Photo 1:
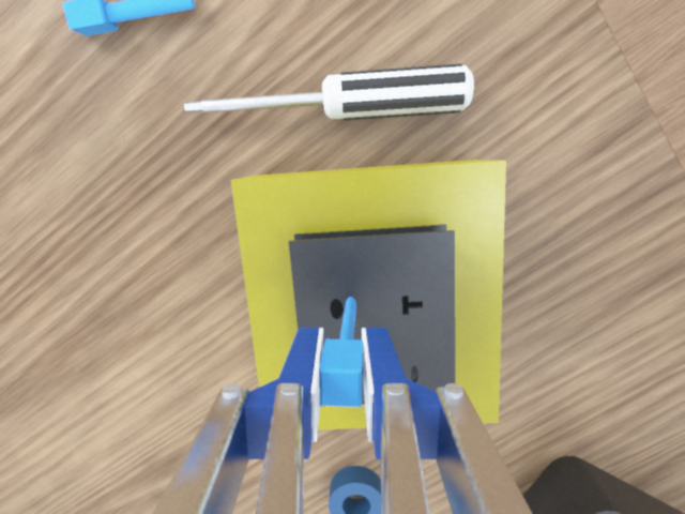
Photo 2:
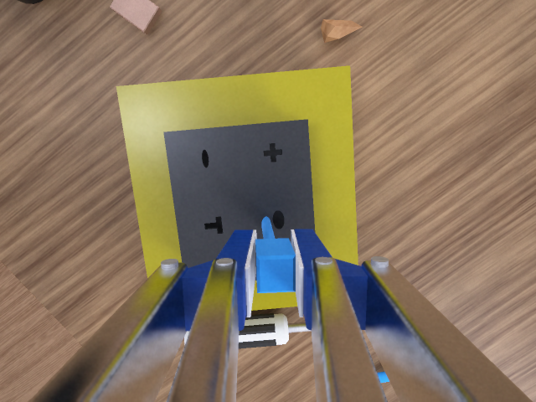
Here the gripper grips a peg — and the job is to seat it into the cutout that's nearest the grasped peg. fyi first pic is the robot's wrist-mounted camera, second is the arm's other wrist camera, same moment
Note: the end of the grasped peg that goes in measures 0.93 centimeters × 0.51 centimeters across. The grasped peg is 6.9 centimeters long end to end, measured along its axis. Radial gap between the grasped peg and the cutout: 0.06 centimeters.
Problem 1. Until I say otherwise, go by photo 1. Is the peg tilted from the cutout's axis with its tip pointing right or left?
right
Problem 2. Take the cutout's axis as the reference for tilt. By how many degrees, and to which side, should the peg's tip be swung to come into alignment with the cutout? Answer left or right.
2 degrees, left
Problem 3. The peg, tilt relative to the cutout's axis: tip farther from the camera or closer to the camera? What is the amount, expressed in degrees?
0°
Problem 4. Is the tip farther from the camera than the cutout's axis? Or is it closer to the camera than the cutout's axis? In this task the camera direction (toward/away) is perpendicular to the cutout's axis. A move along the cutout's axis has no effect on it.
closer
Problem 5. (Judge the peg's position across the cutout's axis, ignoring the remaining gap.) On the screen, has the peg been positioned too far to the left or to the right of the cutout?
It has been positioned too far to the right.
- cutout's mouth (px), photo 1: (336, 309)
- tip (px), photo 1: (350, 306)
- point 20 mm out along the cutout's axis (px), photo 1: (334, 326)
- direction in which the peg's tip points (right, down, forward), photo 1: [0.07, -0.25, 0.97]
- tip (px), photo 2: (266, 224)
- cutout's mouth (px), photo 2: (278, 219)
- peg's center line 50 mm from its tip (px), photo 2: (272, 255)
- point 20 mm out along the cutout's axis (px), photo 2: (280, 229)
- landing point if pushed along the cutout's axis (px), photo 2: (266, 224)
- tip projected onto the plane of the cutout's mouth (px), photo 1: (351, 304)
